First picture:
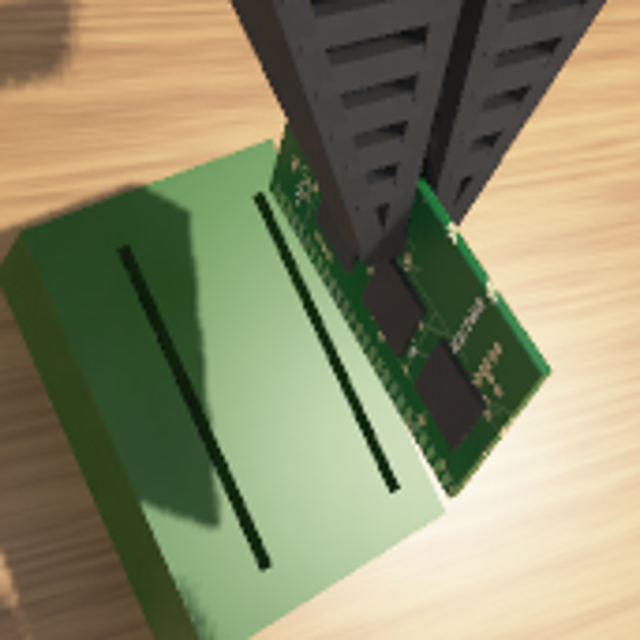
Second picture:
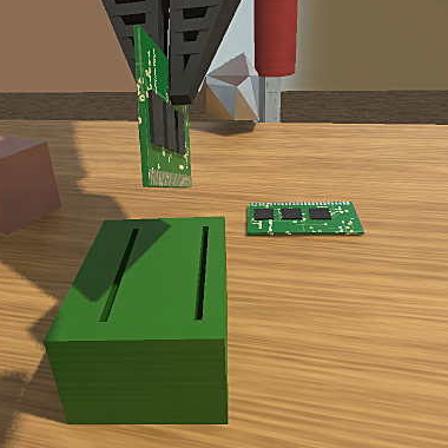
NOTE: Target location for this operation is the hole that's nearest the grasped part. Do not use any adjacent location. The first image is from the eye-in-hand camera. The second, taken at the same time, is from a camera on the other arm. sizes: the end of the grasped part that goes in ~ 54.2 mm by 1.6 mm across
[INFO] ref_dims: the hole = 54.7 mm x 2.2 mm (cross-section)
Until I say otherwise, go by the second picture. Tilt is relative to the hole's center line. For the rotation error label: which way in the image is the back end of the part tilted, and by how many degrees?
Right, 2.0°
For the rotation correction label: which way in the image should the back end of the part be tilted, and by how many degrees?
Left, 2.0°
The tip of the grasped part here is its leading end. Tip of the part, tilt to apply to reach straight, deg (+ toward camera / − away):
-22.4°
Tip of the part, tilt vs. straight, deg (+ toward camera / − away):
22.4°
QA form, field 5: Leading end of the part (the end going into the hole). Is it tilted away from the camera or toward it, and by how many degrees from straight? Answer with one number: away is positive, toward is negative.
-22.4°
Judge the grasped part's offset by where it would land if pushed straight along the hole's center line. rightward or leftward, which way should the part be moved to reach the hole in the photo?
rightward
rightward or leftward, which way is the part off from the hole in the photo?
leftward
